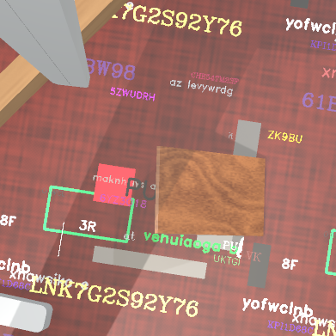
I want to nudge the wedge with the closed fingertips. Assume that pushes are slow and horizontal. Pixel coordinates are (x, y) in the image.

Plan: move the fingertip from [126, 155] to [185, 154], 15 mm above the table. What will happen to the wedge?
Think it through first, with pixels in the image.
In the image, it goes mostly right.
The center of mass is at [199, 194].
The push's line passes above the center of mass.
Pushing right, above the center of mass, turns it clockwise.
Answer: It slides, and turns clockwise by about 30° (seen from above).
